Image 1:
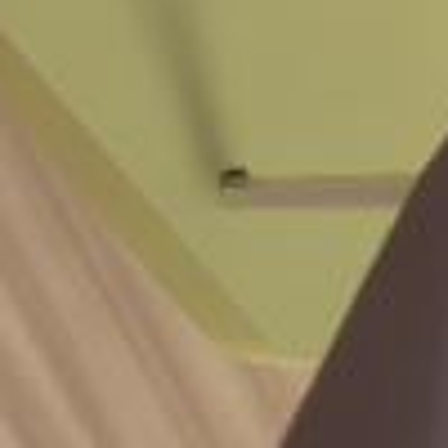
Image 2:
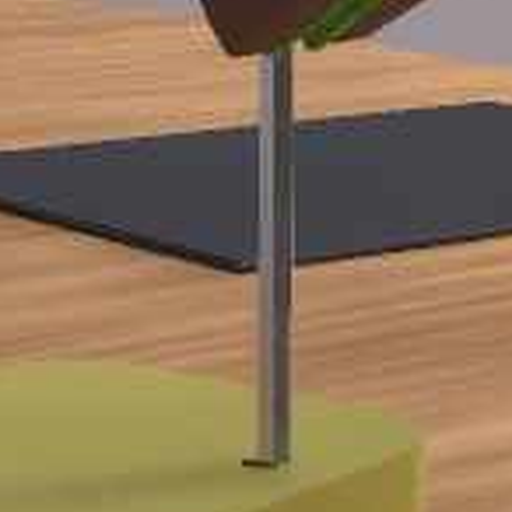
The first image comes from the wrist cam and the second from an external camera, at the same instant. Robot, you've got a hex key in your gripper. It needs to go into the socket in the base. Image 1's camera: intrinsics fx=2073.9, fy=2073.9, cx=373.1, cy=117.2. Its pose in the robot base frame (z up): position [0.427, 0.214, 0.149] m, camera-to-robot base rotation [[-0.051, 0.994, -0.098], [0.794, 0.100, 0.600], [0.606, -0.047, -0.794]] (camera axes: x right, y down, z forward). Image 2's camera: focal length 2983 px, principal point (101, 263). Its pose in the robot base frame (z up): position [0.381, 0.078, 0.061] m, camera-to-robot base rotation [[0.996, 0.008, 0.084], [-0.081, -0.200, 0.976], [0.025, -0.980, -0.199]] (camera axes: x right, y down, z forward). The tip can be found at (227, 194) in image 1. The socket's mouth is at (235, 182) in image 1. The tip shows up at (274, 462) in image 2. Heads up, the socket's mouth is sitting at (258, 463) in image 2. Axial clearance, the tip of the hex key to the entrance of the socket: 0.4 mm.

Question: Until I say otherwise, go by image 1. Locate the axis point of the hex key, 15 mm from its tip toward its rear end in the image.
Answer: (350, 192)
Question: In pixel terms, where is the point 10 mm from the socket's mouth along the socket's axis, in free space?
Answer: (301, 179)
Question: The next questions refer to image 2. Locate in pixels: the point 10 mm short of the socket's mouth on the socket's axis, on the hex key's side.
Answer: (262, 346)
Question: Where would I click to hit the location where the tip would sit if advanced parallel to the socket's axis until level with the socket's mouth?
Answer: (274, 467)
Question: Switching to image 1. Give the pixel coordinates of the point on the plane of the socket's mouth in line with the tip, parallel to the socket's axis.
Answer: (225, 194)
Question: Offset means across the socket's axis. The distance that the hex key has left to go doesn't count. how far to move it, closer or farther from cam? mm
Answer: farther, 1.2 mm
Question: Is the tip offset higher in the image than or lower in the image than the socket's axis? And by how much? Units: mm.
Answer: 1.1 mm lower
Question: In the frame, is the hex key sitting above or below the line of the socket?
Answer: Below
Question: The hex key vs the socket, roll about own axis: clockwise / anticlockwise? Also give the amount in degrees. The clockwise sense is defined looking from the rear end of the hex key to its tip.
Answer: Can't tell exactly from this view: probably between 28° clockwise and 9° anticlockwise. A closer look or another angle would help.
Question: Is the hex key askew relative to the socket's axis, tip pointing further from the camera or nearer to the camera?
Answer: nearer
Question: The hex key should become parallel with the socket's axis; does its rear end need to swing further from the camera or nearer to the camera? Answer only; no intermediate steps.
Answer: nearer
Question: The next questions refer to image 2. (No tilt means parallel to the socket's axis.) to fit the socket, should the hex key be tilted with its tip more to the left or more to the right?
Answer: left
